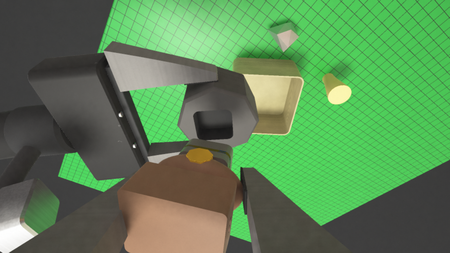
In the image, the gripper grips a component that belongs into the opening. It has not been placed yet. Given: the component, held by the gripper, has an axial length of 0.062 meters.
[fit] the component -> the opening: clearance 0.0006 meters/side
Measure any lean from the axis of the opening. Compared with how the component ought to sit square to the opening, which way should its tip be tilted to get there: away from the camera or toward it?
Toward it

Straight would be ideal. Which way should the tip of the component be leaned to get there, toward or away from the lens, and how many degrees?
Toward the lens, 15°

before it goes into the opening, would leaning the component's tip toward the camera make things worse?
no

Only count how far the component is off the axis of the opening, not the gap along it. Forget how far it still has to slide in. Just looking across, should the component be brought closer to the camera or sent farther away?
farther away

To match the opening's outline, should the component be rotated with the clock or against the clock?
against

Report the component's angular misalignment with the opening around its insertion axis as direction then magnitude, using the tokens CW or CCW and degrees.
CW 8

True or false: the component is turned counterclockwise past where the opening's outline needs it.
False

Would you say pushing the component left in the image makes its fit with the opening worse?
Yes

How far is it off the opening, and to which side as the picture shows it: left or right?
1 mm to the left

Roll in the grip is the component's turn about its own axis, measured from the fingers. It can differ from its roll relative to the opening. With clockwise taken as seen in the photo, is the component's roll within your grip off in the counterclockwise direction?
No

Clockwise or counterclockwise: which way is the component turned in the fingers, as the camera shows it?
clockwise

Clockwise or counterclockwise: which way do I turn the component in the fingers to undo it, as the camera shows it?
counterclockwise

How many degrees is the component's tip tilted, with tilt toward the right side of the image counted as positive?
14°

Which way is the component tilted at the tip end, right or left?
Right

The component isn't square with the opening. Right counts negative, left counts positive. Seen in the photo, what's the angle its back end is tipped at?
14°
